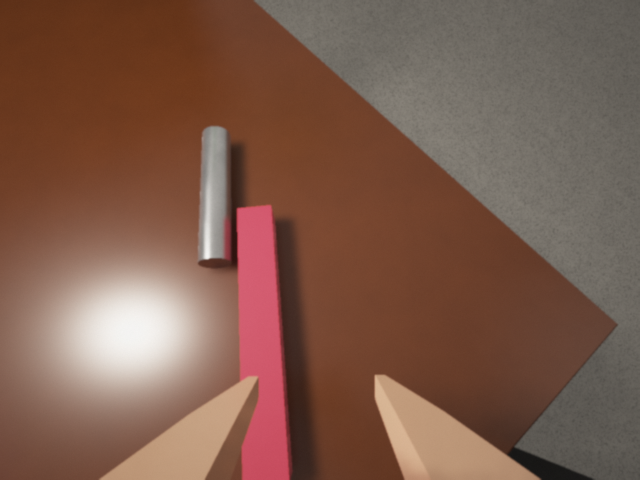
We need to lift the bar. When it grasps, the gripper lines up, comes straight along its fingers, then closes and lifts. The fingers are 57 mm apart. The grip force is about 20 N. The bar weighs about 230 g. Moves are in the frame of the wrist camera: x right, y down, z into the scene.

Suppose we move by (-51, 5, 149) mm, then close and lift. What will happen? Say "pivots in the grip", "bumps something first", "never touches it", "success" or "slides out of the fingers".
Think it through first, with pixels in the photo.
Open fingertips: (236, 319) and (295, 319)
Their height above the table: 6 mm
Way in: clear.
The fingers overlap it by 28 mm from their tips.
Width at the pads: 36 mm
Once gripped, the pads press on it about 5° from head-on.
Weight: about 230 g
Center of mass: (262, 326)
The pads can hold that.
Answer: success

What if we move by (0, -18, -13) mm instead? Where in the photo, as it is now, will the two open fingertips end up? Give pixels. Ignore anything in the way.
(253, 360) and (379, 359)

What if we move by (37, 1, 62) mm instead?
(330, 346) and (412, 345)
